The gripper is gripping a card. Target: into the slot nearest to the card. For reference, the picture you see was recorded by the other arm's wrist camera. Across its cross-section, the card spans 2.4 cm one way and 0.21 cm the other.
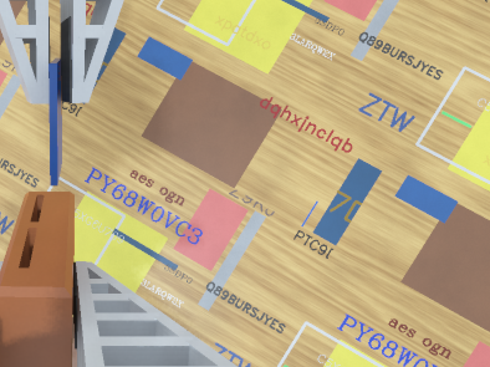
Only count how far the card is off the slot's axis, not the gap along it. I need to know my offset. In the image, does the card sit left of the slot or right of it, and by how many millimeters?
Right of it, 5.9 mm
